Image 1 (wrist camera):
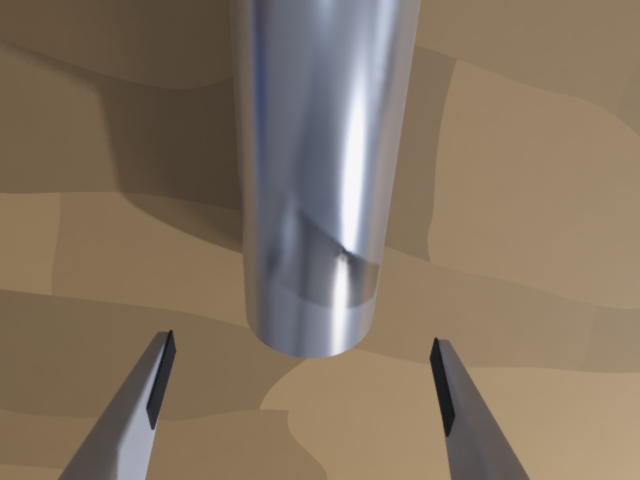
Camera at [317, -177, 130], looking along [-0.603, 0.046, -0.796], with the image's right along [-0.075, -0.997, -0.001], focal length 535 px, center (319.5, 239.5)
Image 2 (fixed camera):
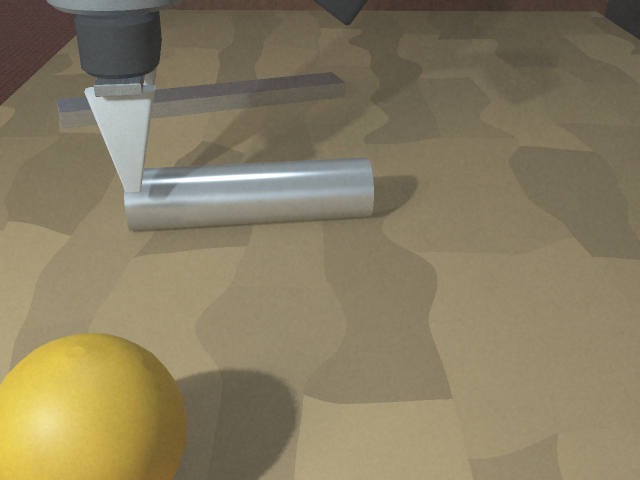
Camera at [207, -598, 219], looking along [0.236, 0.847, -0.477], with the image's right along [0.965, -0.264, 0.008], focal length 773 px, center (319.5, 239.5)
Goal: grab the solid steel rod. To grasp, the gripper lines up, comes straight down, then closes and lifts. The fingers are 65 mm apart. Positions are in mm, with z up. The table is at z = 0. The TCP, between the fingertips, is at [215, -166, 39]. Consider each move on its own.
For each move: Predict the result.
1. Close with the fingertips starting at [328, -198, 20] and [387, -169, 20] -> A finger hits the solid steel rod on the way in.
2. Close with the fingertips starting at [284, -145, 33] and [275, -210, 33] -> It slips out of the fingers as they lift.
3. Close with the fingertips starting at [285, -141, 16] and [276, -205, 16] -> It's held firmly, and lifts cleanly.
